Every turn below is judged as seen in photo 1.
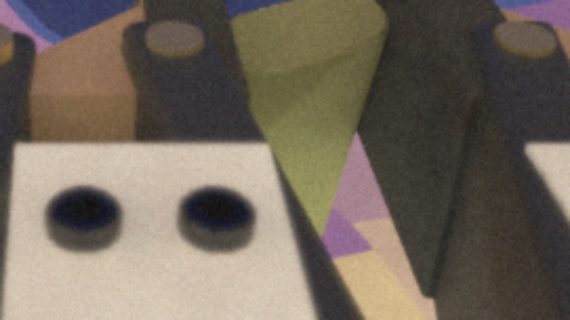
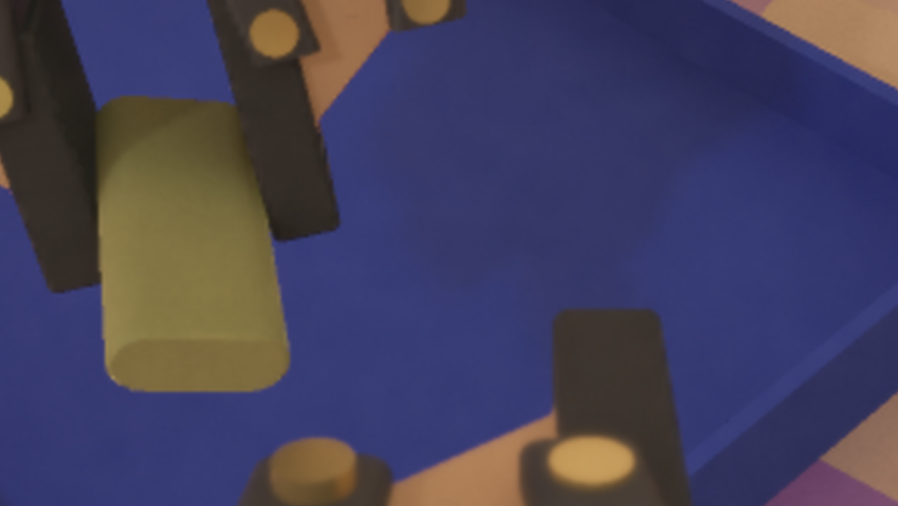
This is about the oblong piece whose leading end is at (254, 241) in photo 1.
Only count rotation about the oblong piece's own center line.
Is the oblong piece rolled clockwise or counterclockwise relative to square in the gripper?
counterclockwise

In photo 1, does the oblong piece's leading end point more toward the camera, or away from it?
away

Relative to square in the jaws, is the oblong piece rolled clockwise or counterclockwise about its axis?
counterclockwise
